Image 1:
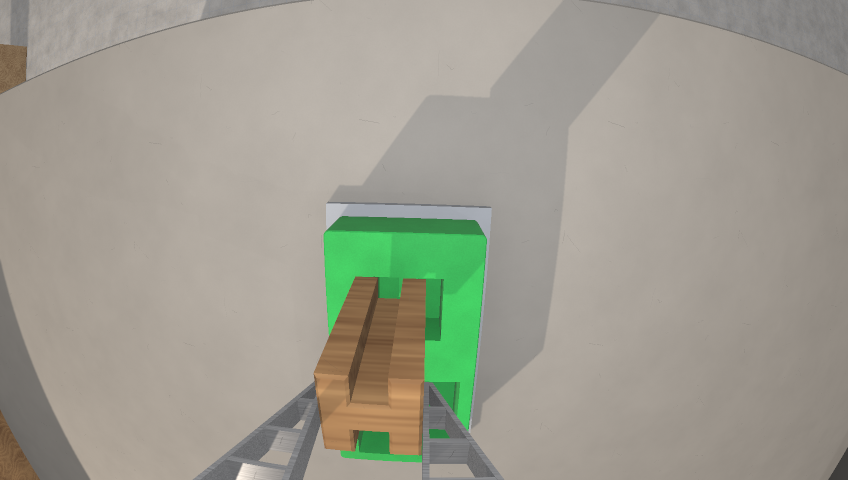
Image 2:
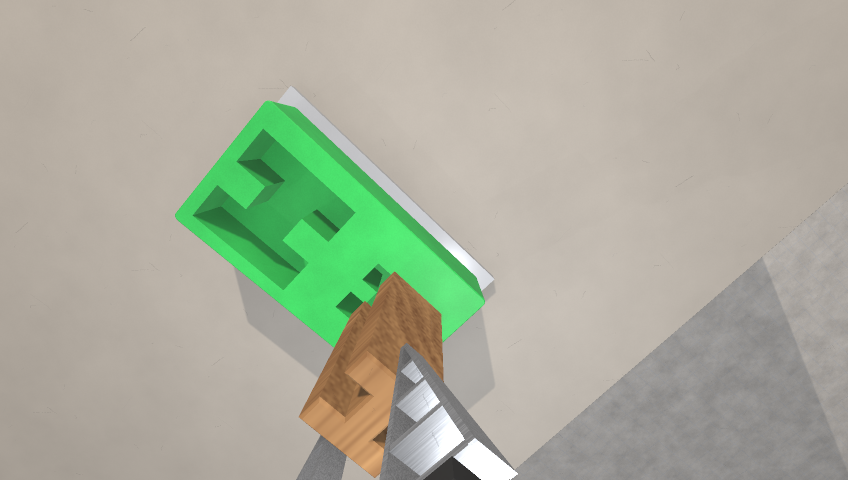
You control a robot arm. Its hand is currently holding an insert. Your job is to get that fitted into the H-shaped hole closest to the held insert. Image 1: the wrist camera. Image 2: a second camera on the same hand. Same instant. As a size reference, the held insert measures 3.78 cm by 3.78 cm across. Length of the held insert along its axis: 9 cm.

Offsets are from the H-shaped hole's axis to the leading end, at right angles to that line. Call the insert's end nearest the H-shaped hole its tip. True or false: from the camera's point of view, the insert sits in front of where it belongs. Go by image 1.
True
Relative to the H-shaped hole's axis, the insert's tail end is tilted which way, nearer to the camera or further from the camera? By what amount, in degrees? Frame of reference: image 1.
Further, 2 degrees
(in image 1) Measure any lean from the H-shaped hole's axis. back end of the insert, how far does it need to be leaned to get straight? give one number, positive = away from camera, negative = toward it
-2°
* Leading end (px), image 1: [390, 308]
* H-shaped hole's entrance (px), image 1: [407, 310]
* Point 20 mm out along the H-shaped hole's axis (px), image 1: [406, 325]
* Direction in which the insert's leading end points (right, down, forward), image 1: [0.01, -0.29, 0.96]
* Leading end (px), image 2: [396, 313]
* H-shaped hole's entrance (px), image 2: [380, 306]
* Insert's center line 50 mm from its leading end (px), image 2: [385, 358]
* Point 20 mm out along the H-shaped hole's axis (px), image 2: [376, 321]
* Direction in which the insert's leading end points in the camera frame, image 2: [0.03, -0.23, 0.97]
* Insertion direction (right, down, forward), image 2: [0.01, -0.26, 0.97]
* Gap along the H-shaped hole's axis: 14 mm
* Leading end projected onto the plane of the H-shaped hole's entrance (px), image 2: [398, 303]
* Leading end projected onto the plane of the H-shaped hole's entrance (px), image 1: [392, 298]
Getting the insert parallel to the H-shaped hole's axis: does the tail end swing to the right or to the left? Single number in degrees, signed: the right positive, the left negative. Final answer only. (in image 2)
2
